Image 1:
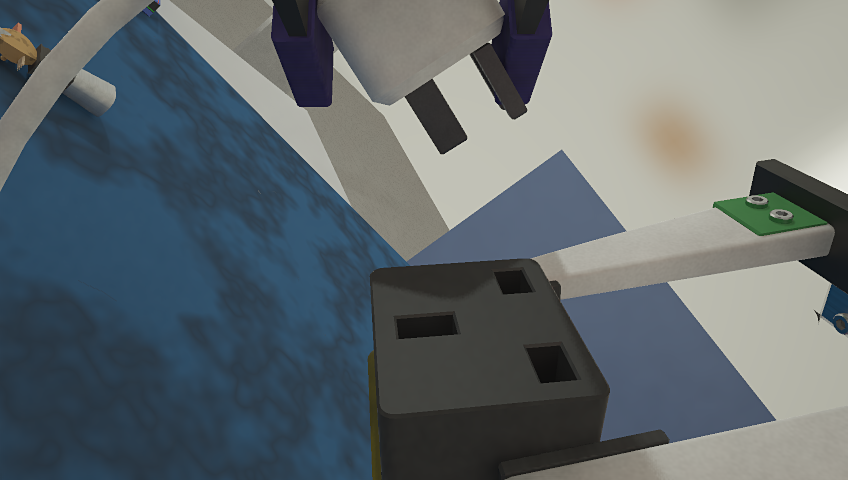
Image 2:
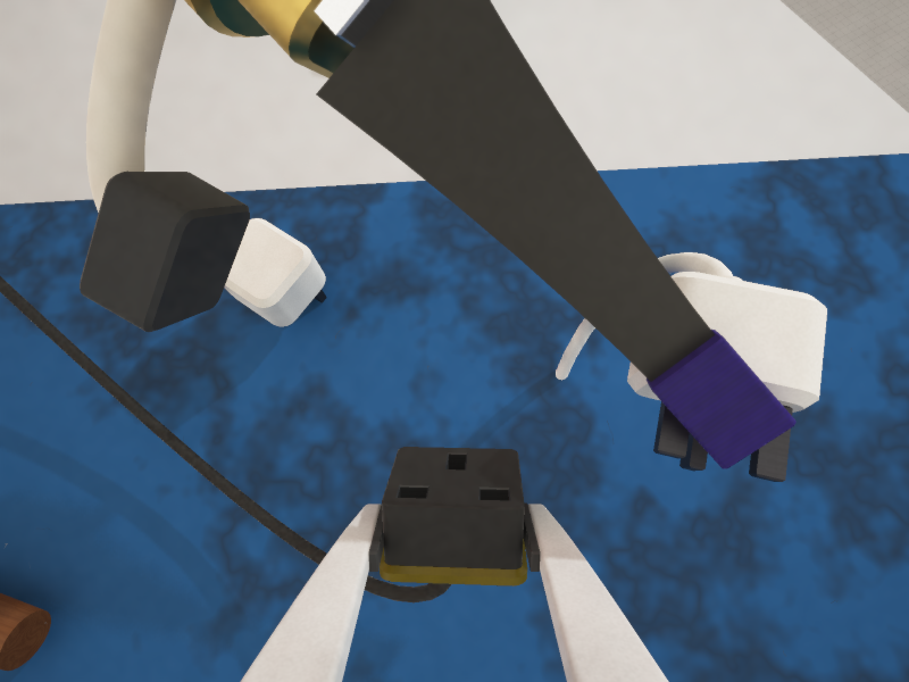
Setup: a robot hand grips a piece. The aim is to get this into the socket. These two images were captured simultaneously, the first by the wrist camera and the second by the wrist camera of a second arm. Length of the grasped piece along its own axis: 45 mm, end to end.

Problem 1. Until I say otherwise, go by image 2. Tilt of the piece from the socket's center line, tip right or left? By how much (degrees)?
Left, 7 deg
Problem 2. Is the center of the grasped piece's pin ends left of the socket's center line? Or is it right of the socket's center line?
Right
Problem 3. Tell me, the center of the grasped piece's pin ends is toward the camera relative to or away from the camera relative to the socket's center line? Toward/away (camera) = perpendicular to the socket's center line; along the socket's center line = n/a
Toward
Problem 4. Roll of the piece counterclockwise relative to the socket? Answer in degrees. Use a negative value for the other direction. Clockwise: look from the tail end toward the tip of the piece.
-5
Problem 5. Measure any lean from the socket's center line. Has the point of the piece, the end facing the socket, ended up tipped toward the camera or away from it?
Toward the camera
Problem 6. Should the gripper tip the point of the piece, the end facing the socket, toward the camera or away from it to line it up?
Away from it
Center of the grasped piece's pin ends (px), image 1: (480, 130)
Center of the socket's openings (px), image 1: (472, 321)
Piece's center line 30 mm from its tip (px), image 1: (416, 22)
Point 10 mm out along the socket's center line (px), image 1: (474, 268)
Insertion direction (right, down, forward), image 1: [0.01, 0.88, 0.48]
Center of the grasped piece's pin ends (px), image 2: (702, 468)
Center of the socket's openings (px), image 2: (455, 474)
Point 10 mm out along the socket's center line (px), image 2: (455, 442)
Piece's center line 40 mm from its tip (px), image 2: (723, 319)
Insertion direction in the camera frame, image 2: [0.00, 0.96, 0.29]
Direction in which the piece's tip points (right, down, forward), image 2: [-0.24, 0.94, -0.23]
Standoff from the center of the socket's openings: 11 mm
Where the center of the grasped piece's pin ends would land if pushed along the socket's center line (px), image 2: (696, 508)
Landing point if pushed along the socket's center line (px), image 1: (478, 173)
